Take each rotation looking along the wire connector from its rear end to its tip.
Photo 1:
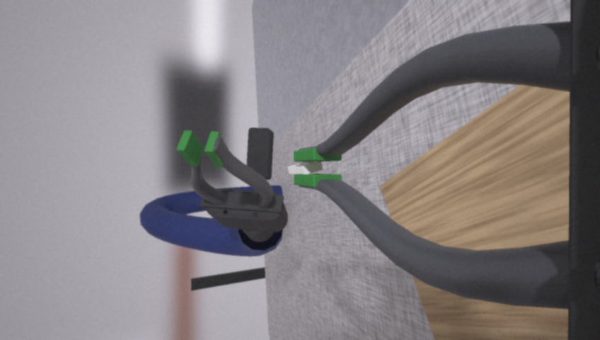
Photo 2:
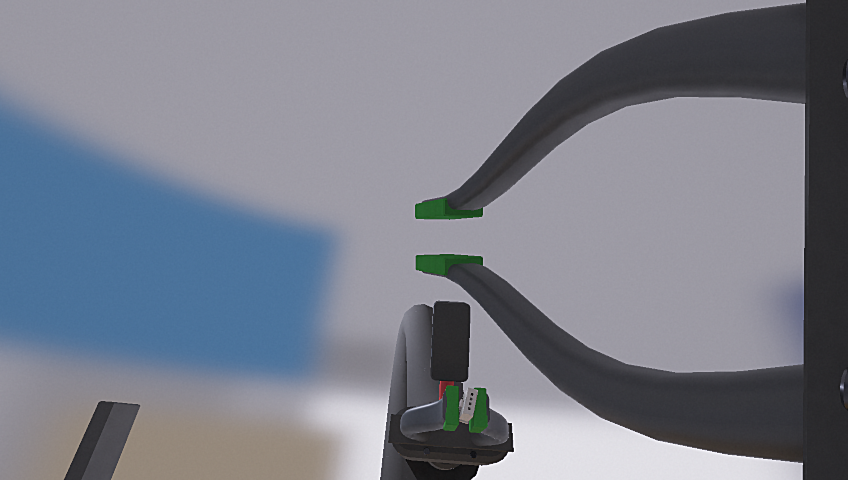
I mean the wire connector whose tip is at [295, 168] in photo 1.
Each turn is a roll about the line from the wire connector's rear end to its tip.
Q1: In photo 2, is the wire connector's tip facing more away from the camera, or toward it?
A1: Toward
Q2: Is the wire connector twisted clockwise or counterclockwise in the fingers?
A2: Counterclockwise
